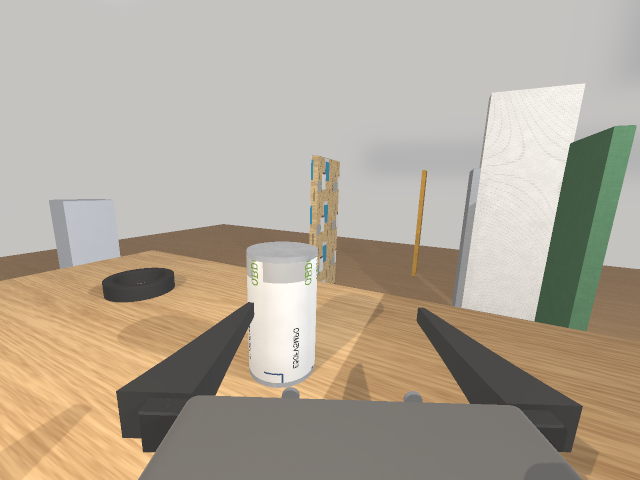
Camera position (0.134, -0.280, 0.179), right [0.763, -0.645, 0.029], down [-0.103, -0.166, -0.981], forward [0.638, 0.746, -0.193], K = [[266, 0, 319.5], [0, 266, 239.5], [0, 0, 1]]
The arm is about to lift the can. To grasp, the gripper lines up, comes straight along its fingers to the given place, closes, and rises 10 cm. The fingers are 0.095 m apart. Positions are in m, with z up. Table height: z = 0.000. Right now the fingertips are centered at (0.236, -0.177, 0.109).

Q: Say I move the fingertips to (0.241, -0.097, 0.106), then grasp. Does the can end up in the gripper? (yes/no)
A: no
